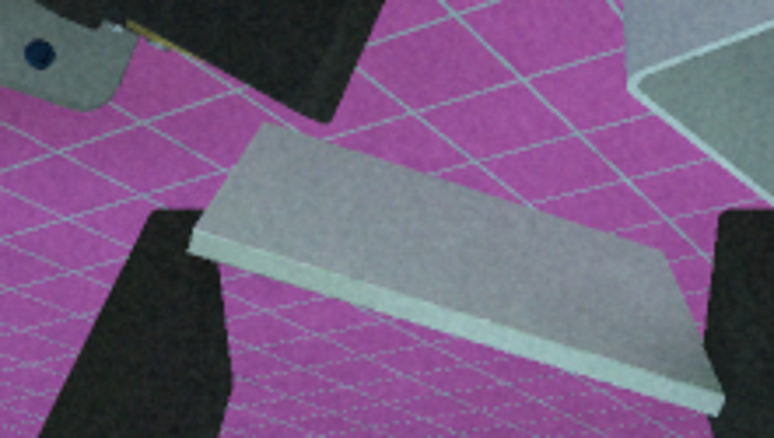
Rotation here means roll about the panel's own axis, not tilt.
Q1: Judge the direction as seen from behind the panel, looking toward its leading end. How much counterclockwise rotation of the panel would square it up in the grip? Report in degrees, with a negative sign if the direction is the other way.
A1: 19
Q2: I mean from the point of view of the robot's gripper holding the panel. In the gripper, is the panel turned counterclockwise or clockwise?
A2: Clockwise
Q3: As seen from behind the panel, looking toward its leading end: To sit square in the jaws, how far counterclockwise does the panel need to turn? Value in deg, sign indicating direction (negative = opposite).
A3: 19
